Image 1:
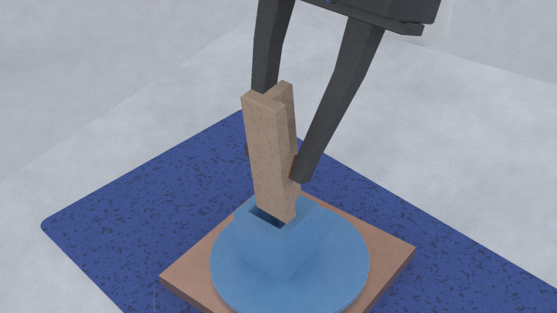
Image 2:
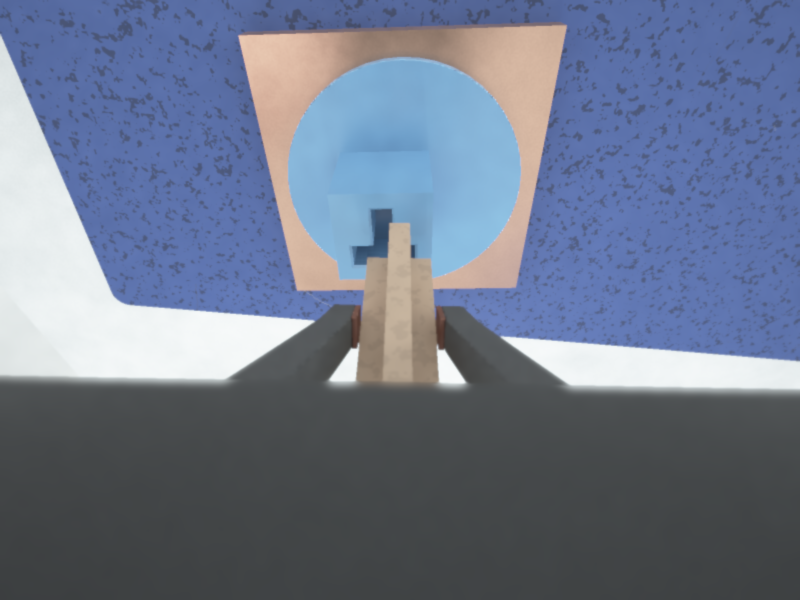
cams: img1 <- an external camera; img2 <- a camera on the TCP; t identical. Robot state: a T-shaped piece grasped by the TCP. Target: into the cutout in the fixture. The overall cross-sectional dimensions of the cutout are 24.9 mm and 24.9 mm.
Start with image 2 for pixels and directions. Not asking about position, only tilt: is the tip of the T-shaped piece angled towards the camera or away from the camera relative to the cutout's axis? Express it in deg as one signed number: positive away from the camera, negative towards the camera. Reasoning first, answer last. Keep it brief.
Tip at (399, 248)
50 mm back along its center line: (397, 352)
If it were straight, that would be at (397, 343)
The difference has a component of 9.8 px away from the camera
At about 2.4 px/mm, that's 9.8 / 2.4 = 4.1 mm
Its rear end leans asin(4.1 / 50) = 5° that way, so its tip points towards the camera
Final answer: -5
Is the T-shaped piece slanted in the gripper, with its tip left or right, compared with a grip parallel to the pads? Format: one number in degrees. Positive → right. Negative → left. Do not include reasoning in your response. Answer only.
0
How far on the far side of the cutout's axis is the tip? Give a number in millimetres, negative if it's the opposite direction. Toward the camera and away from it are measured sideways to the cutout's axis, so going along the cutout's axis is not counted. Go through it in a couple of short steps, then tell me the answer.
Image 2: tip at (399, 248), cutout at (382, 239)
Image 1: tip at (284, 204), cutout at (276, 208)
Let g be the gap along the axis, d the offset away from image 2's camera, and s the offset to the right in image 2
s ≈ 6.5 mm
In image 2 it looks 2.8 mm out along the axis: 0.52 g + 0.85 d - 0.03 s = 2.8
In image 1 it looks 1.8 mm out along the axis: 0.72 g - 0.49 d - 0.48 s = 1.8
Solving: g = 6.5 mm, d = -0.5 mm
Final answer: -0.5
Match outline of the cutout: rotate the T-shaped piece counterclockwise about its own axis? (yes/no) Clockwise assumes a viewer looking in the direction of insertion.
Yes
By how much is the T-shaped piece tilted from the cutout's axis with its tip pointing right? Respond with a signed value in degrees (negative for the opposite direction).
0
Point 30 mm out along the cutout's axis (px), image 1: (275, 171)
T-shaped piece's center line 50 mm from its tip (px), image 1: (278, 144)
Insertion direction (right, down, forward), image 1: [0.03, 0.78, 0.63]
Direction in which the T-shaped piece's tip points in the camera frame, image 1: [0.08, 0.73, 0.68]
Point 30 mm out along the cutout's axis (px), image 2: (379, 287)
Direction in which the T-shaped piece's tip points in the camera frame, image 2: [0.01, -0.71, 0.70]
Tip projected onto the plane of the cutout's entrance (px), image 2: (399, 239)
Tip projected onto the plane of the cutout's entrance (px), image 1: (284, 212)
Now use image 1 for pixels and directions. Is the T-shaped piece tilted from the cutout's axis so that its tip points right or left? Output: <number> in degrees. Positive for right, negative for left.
3
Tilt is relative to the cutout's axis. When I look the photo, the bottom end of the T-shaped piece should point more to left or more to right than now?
left
